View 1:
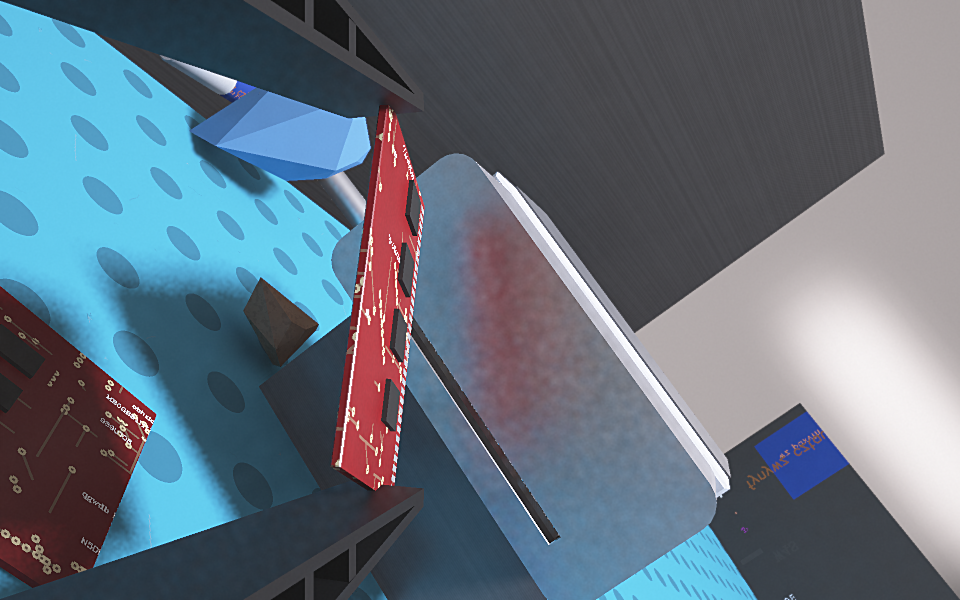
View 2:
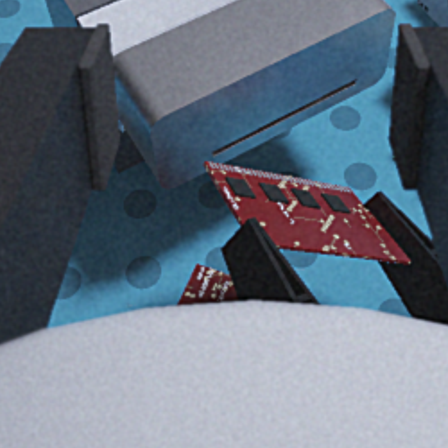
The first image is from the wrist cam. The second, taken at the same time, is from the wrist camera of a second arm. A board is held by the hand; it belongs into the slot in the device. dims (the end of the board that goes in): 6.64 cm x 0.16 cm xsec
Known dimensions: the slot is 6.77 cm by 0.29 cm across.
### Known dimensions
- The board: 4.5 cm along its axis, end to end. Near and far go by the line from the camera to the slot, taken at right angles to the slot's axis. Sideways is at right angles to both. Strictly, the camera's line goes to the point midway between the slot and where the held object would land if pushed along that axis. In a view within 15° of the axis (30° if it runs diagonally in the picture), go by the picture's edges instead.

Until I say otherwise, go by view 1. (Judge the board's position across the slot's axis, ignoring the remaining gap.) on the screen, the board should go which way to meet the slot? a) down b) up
a

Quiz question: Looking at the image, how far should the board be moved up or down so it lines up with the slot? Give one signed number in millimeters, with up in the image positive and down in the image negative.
-17 mm

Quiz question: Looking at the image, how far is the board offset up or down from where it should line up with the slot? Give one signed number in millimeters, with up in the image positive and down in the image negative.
+17 mm

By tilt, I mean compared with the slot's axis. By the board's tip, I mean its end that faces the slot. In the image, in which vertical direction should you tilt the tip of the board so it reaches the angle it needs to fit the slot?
Up

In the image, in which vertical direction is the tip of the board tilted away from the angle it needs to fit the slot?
Down

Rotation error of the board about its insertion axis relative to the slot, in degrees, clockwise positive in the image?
+36.8

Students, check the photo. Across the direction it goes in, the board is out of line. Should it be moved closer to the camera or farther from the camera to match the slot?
Closer

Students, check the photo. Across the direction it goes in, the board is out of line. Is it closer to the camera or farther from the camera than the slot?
Farther

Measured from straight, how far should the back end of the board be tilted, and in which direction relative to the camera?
11.9°, away from the camera

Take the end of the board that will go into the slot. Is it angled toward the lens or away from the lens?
Away from the lens

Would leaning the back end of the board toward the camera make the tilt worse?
Yes
